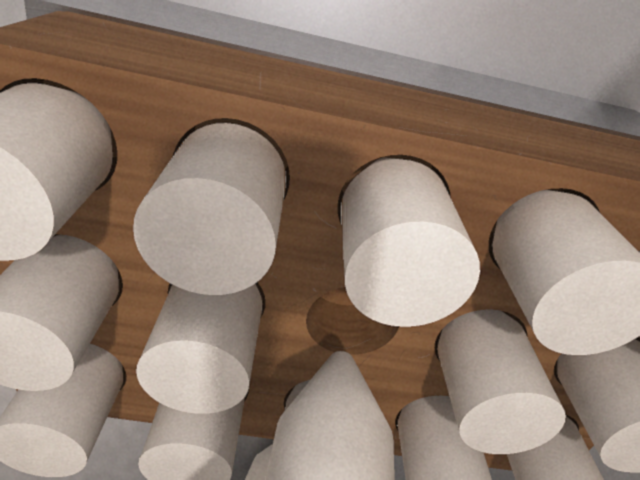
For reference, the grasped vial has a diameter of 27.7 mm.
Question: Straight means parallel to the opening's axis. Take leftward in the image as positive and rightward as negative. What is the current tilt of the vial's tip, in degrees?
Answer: -6°
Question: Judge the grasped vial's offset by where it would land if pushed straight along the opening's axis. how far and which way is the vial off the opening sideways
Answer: 4.0 mm left
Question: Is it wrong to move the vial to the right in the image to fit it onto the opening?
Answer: No
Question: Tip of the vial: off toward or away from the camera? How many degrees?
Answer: Away, 4°
